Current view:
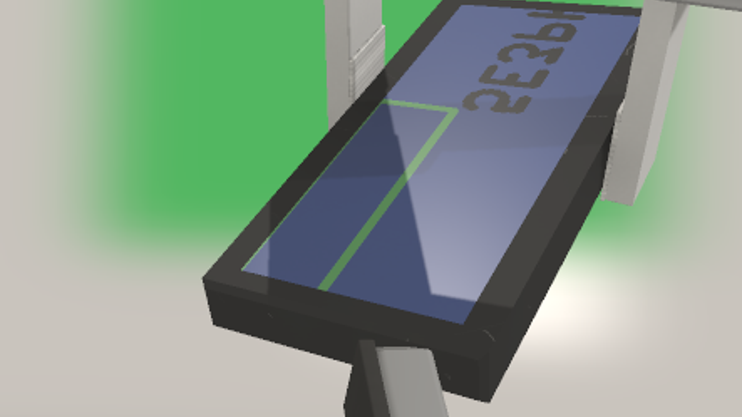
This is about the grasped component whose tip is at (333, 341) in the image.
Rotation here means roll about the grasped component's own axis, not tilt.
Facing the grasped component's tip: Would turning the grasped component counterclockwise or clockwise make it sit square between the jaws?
clockwise
